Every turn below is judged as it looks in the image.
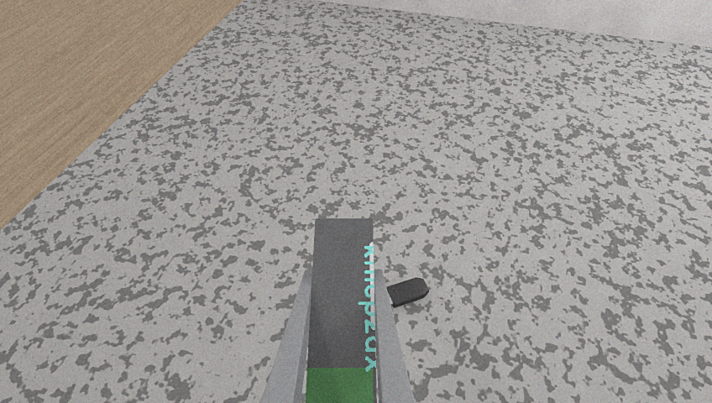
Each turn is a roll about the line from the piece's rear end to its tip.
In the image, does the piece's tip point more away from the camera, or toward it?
Away
